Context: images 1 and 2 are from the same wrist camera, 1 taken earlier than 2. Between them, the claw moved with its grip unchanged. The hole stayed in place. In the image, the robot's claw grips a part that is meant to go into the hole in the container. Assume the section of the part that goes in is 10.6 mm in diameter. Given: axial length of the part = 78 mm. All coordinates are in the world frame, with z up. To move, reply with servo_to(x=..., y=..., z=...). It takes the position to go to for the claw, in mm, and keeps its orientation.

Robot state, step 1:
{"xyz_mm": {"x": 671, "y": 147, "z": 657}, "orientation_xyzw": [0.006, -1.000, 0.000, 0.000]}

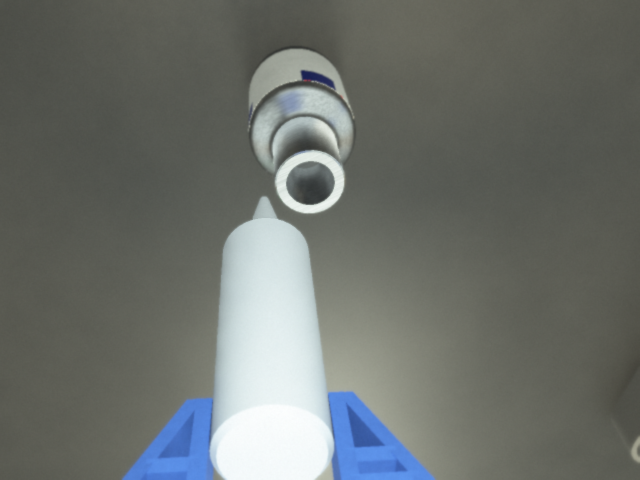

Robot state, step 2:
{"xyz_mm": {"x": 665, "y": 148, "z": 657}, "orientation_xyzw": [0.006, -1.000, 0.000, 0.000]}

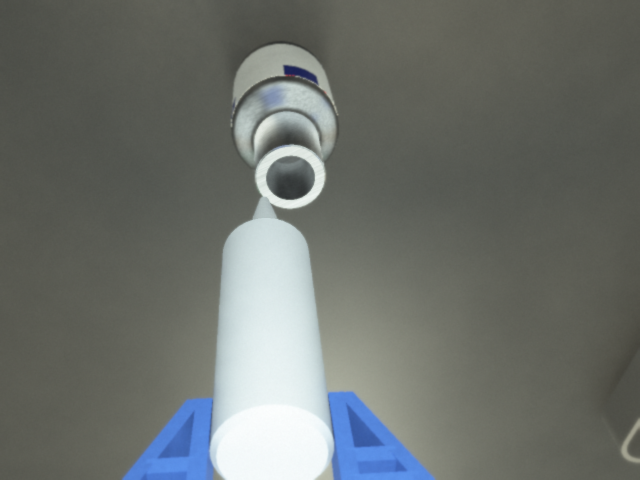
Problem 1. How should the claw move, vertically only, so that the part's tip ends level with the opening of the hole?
servo_to(x=665, y=148, z=635)

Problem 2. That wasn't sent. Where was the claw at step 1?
{"x": 671, "y": 147, "z": 657}

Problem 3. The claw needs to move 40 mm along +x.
servo_to(x=705, y=148, z=657)
